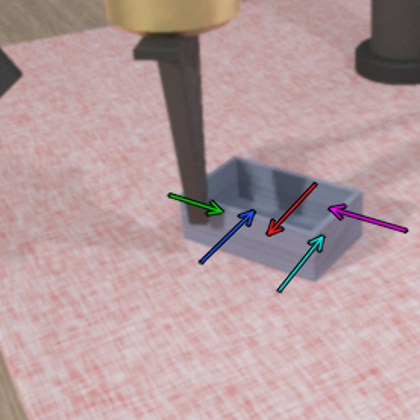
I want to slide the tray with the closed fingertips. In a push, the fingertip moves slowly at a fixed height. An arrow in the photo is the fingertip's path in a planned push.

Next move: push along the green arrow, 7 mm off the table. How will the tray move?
It slides along with almost no turn.
